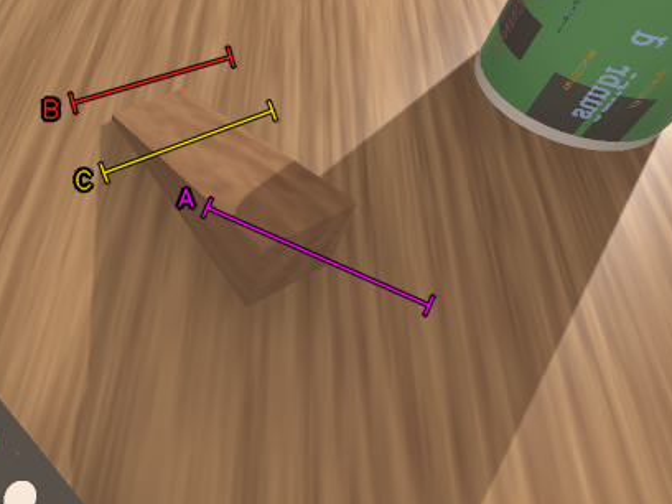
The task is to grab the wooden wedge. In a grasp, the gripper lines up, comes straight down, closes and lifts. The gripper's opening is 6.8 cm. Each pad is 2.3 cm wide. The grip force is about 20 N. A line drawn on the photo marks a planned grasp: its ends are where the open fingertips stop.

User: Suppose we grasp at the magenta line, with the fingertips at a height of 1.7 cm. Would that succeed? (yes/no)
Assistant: no
